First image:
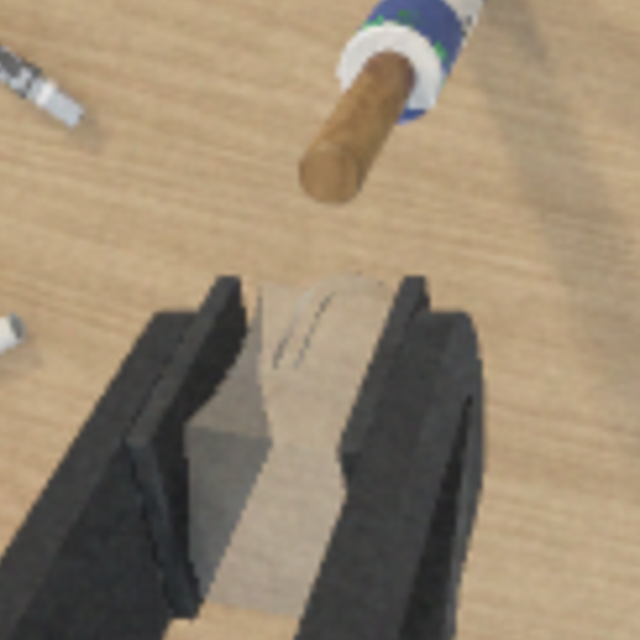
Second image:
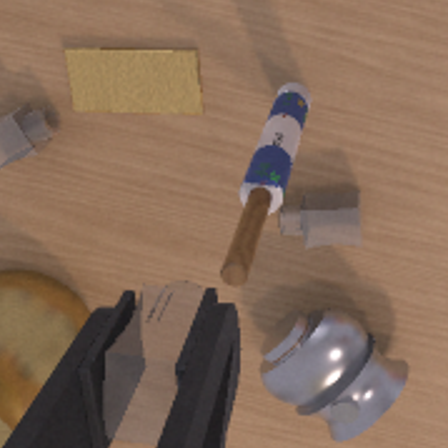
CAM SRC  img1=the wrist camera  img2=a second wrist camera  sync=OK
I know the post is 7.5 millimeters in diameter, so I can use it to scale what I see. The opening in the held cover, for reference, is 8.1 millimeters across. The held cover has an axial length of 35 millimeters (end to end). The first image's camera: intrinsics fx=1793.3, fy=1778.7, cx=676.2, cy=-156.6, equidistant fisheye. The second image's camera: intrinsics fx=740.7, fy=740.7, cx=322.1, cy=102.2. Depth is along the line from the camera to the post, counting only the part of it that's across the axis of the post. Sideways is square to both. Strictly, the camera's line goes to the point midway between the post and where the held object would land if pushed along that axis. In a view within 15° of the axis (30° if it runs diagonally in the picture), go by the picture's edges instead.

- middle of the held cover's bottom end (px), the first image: [356, 324]
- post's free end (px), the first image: [329, 176]
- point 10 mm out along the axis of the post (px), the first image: [311, 206]
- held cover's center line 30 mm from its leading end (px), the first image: [284, 498]
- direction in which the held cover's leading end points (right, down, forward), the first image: [0.05, -0.28, 0.96]
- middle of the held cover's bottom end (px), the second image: [184, 303]
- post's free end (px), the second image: [233, 276]
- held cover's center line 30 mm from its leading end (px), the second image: [148, 385]
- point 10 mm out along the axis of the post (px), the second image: [225, 300]
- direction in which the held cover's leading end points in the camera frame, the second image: [0.05, -0.28, 0.96]
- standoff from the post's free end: 22.0 mm
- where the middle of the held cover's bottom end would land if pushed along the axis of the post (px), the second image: [206, 248]
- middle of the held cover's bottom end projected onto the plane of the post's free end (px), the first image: [390, 246]
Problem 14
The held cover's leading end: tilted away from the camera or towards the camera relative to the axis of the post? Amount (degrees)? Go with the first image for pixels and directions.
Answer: towards, 8 deg
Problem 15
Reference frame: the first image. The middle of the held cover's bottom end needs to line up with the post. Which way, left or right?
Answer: left
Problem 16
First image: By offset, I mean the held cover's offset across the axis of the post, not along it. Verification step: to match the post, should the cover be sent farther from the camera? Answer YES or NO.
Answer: NO
